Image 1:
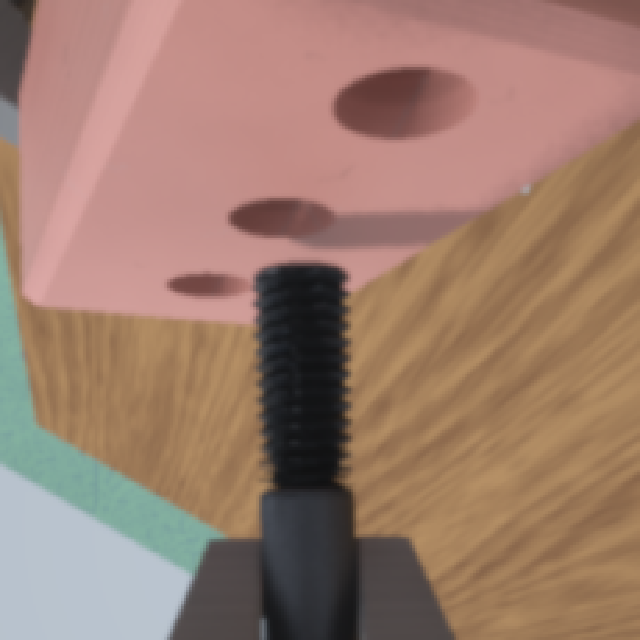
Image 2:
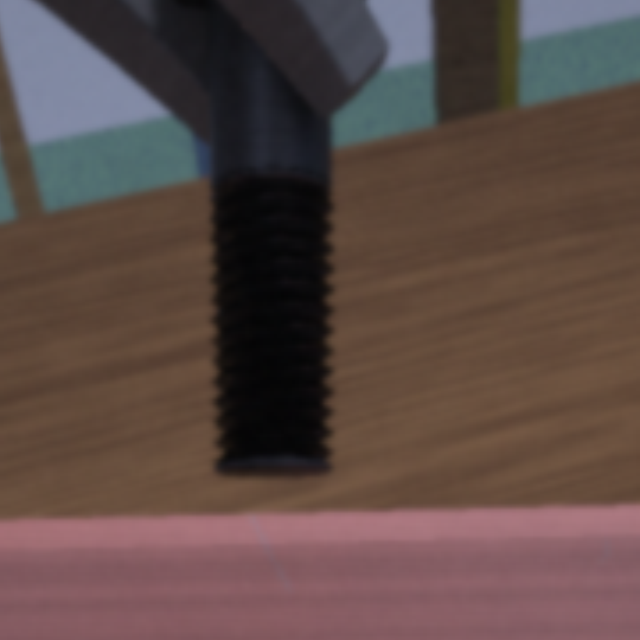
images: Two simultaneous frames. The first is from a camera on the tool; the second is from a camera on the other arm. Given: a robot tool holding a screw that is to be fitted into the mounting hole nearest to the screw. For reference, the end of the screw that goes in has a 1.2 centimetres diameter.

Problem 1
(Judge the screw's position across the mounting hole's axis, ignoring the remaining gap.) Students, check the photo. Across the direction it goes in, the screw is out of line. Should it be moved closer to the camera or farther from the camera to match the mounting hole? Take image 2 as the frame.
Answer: Closer

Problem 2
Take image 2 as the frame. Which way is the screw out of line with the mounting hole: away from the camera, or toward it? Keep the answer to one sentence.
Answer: It is out of line away from the camera.

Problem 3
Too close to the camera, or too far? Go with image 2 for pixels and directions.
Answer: Too far.

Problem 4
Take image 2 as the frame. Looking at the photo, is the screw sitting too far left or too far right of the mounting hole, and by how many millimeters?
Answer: Too far right, 3.9 mm
